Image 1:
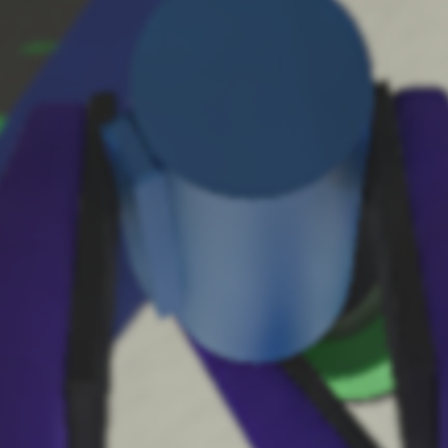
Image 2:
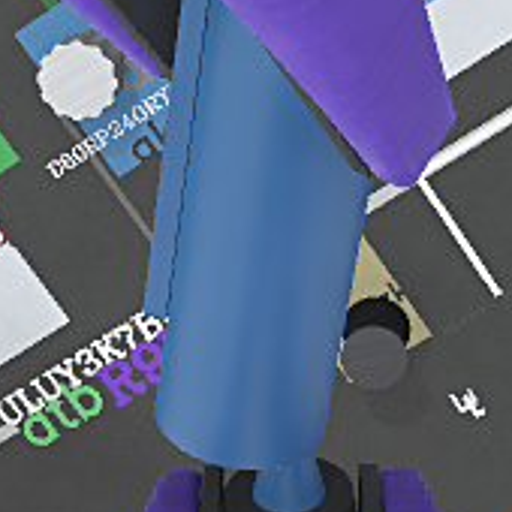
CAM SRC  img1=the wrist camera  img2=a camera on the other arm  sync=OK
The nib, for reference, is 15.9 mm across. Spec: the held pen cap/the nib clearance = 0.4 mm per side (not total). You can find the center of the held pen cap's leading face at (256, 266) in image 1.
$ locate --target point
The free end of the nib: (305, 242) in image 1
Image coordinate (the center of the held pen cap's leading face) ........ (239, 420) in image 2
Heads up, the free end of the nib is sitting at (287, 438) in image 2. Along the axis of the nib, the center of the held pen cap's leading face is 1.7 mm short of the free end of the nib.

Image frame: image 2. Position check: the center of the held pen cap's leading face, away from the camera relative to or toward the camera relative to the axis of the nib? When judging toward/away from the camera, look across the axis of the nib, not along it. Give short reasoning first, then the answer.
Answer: Leading end at (239, 420), nib at (287, 438)
Gap along the axis ≈ 1.7 mm
Pushed straight on, it lands at (240, 433)
Its miss has a component of 7.4 px away from the camera
Scale that way ≈ 5.27 px/mm
Offset = 7.4 / 5.27 = 1.4 mm
=> Away
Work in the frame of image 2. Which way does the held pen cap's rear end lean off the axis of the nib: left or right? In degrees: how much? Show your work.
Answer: Leading end at (239, 420)
30 mm back along its center line: (279, 173)
If it were straight, that would be at (227, 170)
The difference has a component of 52.3 px right
At about 9.98 px/mm, that's 52.3 / 9.98 = 5.2 mm
Its rear end leans asin(5.2 / 30) = 10° that way, so its leading end points left
=> Right, 10°
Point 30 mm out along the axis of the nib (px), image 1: (265, 196)
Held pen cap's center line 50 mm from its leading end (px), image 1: (253, 111)
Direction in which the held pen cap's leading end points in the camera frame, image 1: [-0.01, 0.47, 0.88]
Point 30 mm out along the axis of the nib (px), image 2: (278, 189)
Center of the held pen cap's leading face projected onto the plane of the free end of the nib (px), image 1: (258, 268)
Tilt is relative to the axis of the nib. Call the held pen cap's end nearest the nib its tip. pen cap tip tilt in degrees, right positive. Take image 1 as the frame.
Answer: -7
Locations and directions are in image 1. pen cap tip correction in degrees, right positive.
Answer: 7
